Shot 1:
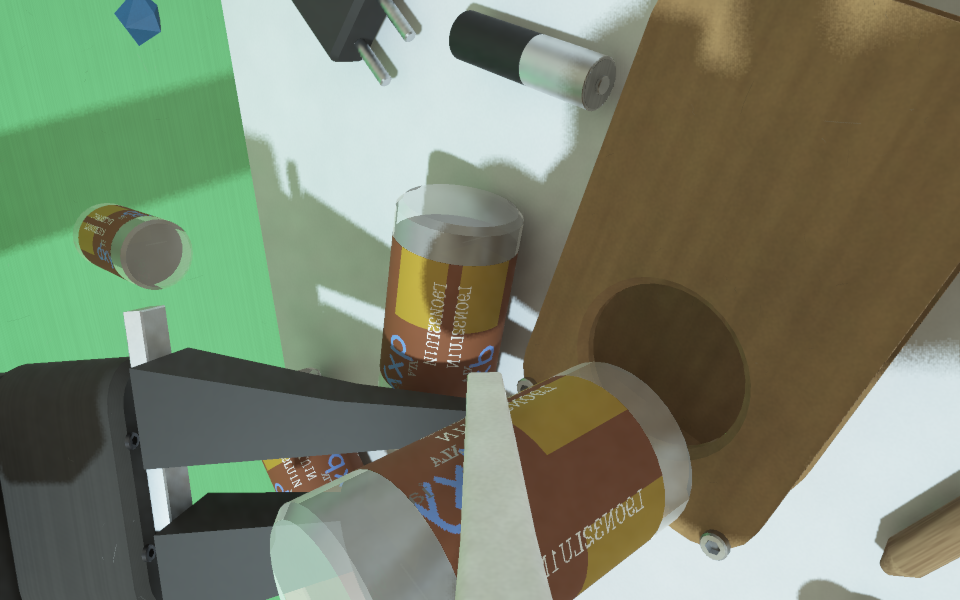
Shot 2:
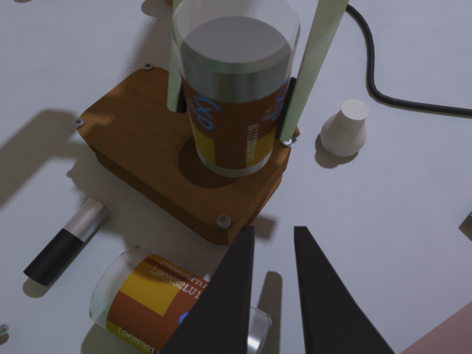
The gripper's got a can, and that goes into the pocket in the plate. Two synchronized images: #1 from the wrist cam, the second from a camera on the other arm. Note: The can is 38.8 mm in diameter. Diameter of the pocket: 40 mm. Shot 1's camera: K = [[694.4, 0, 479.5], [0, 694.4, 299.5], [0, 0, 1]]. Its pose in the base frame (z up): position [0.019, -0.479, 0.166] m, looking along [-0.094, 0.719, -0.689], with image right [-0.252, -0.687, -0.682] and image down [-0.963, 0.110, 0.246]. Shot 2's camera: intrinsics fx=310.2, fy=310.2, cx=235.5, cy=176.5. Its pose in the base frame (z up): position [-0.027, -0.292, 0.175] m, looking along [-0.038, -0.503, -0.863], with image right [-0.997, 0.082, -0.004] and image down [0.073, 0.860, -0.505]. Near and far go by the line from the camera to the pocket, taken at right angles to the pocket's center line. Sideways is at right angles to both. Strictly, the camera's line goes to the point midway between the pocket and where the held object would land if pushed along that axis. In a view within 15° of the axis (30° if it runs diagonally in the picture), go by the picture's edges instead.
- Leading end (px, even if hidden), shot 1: (620, 442)
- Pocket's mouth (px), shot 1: (655, 370)
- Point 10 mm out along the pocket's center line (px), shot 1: (632, 384)
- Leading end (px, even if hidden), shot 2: (234, 144)
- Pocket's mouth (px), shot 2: (212, 154)
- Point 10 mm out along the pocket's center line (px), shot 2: (211, 144)
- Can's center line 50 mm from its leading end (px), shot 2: (235, 75)
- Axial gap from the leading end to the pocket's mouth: 13.9 mm
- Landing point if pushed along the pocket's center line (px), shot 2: (234, 159)
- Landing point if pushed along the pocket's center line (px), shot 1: (652, 419)
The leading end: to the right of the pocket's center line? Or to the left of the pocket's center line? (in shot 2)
Right
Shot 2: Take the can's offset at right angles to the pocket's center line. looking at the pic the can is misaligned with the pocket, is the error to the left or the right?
to the right
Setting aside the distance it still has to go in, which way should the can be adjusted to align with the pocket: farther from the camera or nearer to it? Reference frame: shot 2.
Farther
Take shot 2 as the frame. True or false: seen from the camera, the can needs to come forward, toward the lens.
False
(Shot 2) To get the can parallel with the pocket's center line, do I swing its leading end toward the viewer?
Yes
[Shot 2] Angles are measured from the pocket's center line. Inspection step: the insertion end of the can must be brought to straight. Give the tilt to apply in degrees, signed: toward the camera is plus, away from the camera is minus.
6°
